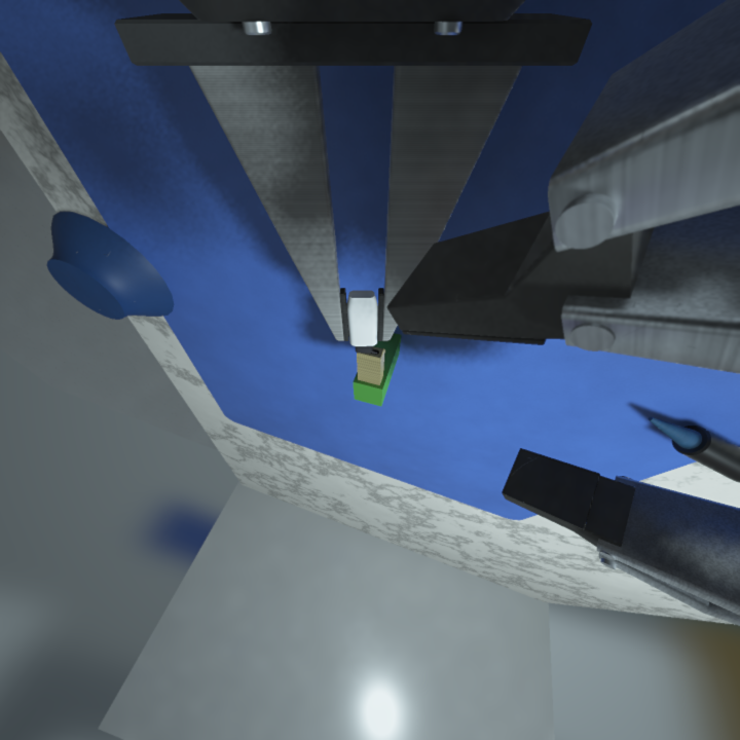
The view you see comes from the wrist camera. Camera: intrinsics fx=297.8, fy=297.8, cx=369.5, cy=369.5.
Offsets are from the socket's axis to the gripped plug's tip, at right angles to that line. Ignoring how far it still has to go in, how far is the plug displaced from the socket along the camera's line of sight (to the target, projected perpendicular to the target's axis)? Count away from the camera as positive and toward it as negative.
-2.7 mm
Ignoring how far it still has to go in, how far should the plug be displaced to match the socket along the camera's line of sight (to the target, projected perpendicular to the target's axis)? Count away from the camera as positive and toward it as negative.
+2.7 mm
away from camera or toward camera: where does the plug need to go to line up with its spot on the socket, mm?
away from camera, 2.7 mm
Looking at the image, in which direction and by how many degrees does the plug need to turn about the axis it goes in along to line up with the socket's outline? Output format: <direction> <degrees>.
clockwise 17
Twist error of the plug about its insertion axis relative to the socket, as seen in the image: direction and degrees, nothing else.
counterclockwise 17°
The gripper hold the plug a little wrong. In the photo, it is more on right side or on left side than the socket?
Left side
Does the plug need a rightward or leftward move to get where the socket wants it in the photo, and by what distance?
Rightward, 3.3 mm
